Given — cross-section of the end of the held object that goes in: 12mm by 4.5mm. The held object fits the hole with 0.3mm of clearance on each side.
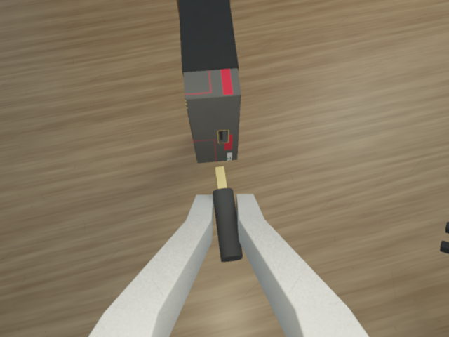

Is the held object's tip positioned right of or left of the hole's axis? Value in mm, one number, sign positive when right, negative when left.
-3.6

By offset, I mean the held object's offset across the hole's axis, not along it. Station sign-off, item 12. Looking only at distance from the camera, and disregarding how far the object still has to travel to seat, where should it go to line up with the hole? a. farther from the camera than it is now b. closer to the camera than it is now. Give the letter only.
b

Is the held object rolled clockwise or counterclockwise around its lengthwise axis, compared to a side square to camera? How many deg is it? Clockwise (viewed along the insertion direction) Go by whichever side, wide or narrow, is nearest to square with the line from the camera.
clockwise, 2°

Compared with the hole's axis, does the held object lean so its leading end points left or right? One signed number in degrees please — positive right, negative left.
-2

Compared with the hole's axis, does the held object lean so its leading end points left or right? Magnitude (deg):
left, 2°
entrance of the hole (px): [223, 136]
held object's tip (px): [219, 171]
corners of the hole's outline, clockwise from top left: [218, 130], [228, 130], [228, 142], [218, 142]
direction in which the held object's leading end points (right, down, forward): [-0.13, -0.91, 0.39]
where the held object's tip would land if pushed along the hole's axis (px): [216, 140]
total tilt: 3°
